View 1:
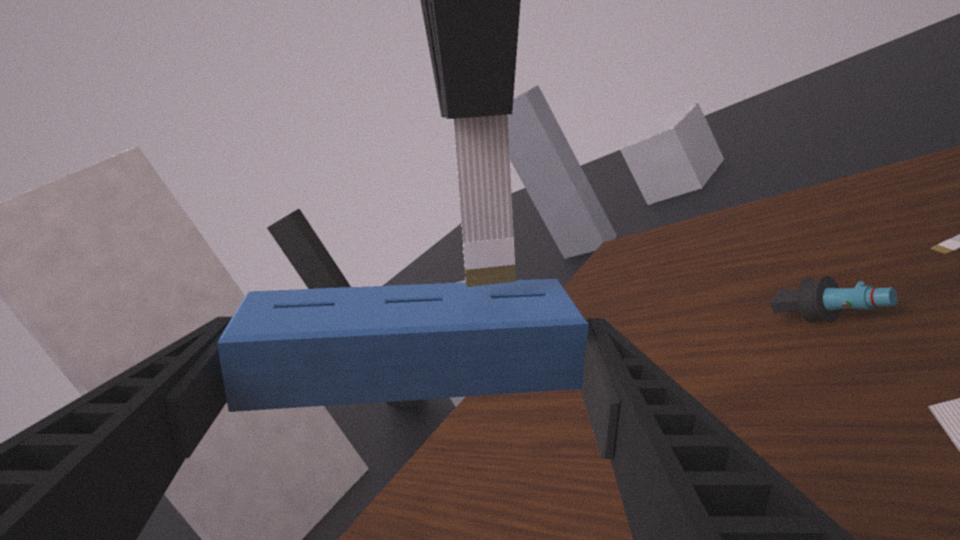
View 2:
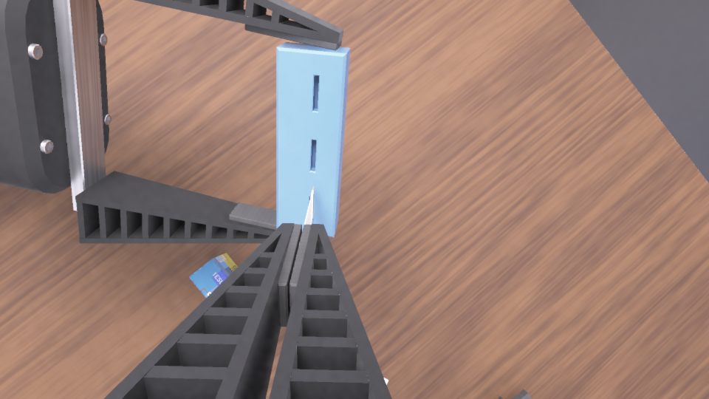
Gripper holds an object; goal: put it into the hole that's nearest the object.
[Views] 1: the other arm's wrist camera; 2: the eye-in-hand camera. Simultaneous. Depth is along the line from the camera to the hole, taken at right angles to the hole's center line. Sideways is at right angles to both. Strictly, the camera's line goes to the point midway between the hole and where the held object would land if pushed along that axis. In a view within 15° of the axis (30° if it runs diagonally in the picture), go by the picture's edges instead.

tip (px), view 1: (491,284)
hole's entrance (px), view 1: (519,295)
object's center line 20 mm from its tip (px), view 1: (485,193)
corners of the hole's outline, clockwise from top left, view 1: (491,294), (545,292), (547,295), (492,297)
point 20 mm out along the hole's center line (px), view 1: (522,206)
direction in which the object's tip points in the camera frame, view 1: [0.06, 0.95, 0.29]
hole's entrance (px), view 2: (311,211)
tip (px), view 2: (313,199)
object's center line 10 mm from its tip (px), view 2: (311,210)
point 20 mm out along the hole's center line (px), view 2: (301,237)
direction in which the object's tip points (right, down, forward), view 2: [0.00, -0.38, 0.92]
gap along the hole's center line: 2.4 mm
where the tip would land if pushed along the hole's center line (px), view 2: (314,197)
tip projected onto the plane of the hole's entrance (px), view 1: (491,294)

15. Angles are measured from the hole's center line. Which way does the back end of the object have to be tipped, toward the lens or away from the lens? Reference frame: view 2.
Away from the lens

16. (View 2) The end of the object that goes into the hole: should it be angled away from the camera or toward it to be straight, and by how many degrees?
Toward the camera, 4.7°

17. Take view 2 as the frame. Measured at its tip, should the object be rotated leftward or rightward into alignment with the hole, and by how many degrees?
Rightward, 3.0°

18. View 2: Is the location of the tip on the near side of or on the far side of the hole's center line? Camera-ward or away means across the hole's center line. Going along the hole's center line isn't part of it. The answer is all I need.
near side

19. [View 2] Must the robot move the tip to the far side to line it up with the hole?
yes
